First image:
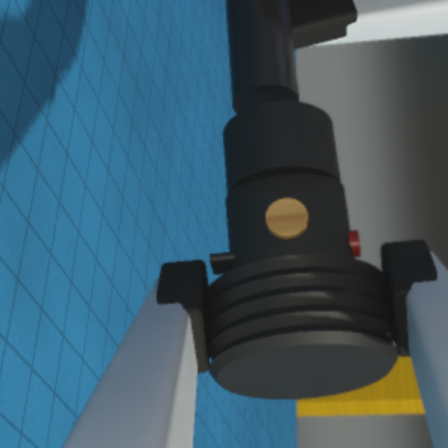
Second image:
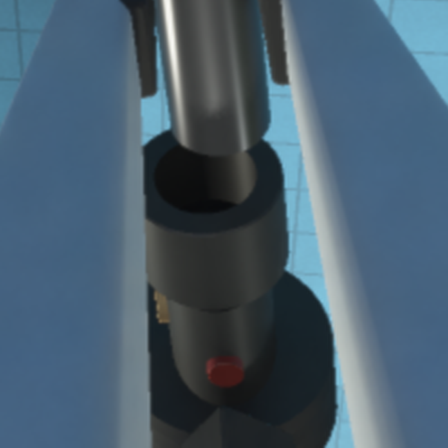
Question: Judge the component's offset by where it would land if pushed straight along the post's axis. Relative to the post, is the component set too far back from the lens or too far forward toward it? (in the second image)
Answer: Too far forward toward the lens, 1.7 mm.

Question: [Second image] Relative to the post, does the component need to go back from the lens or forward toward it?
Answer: Back from the lens, 1.7 mm.

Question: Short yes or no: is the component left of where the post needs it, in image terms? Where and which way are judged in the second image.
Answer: Yes

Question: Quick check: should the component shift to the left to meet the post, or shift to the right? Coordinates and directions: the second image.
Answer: It should shift to the right.
